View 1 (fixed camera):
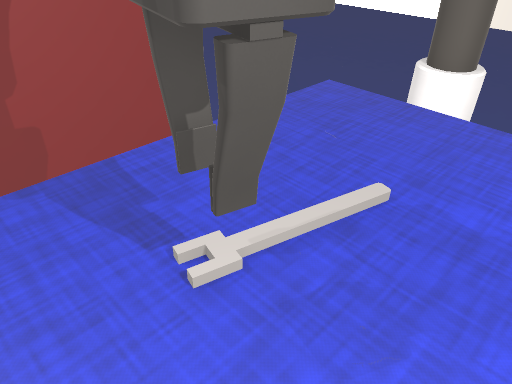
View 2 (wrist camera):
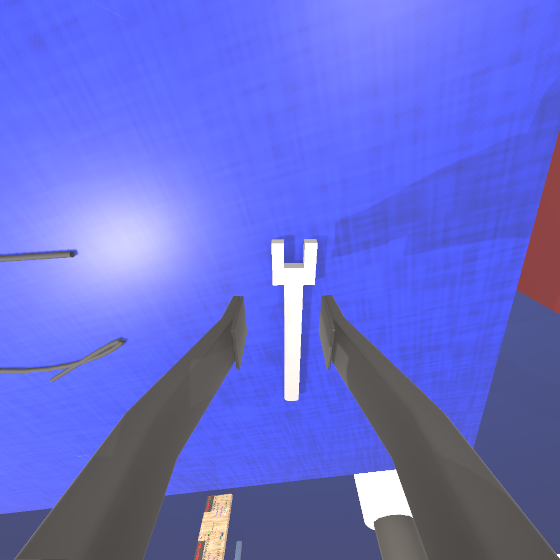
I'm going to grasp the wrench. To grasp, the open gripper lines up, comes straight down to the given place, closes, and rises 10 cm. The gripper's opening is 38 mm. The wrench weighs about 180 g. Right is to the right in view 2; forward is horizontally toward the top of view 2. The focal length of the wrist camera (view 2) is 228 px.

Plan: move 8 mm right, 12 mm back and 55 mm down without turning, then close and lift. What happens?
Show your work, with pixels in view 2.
Open fingertips: (268, 283) and (318, 282)
Their height above the table: 6 mm
Way in: clear.
The fingers overlap it by 3 mm from their tips.
Width at the pads: 30 mm
Once gripped, the pads press on it head-on.
Weight: about 180 g
Center of mass: (292, 328), 46 mm horizontally from the middle of where it's gripped
The pads can hold that.
Answer: It's held firmly, and lifts cleanly.
